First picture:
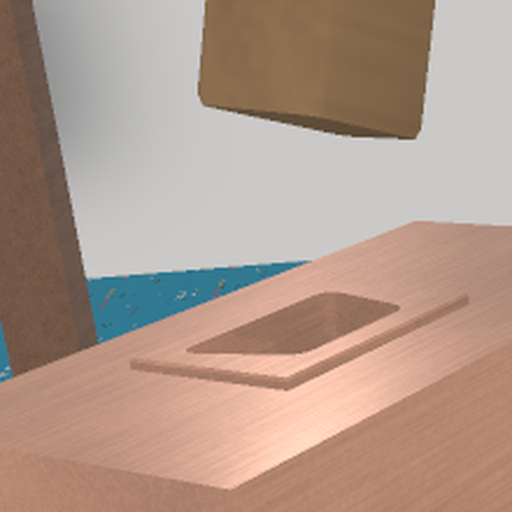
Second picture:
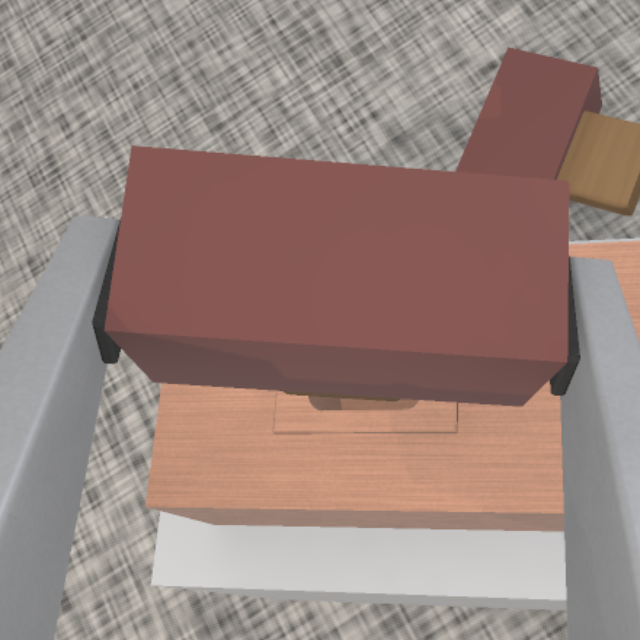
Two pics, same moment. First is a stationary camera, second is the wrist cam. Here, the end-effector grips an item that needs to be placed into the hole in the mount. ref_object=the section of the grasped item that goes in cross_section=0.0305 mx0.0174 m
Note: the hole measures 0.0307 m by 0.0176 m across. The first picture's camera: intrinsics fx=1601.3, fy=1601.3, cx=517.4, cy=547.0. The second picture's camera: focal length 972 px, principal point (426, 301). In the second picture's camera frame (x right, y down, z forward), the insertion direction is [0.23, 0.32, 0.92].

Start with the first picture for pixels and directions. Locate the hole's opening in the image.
(304, 324)
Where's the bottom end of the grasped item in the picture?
(320, 124)
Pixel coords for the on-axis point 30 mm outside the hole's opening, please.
(273, 98)
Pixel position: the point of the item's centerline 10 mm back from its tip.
(328, 45)
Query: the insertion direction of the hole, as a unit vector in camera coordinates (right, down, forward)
[0.08, 0.91, 0.40]
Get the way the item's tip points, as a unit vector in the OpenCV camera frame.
[-0.12, 0.98, 0.17]
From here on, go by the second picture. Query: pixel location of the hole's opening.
(365, 369)
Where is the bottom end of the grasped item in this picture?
(345, 353)
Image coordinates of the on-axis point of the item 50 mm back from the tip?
(346, 270)
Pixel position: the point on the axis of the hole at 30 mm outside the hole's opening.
(319, 327)
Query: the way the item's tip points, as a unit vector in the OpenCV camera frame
[-0.08, 0.28, 0.96]
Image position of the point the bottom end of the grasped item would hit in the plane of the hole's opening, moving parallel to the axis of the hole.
(382, 387)
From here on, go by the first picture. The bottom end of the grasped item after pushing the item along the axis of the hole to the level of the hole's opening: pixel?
(345, 319)
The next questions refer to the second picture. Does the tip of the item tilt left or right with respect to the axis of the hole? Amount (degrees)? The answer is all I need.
Left, 18 degrees
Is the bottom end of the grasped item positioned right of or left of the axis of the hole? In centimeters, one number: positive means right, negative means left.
0.4
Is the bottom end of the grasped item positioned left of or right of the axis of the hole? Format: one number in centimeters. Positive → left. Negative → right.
-0.4
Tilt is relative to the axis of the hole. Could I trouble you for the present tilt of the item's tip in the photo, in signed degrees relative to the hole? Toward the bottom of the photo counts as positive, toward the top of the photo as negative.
-3°
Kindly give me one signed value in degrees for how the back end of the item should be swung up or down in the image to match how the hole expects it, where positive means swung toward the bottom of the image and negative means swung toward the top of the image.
-3°
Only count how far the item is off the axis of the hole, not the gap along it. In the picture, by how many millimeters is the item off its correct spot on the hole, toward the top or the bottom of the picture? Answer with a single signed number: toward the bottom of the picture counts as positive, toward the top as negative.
+4 mm
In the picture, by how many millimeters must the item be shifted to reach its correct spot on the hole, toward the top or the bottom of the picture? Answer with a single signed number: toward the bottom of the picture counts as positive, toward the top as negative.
-4 mm
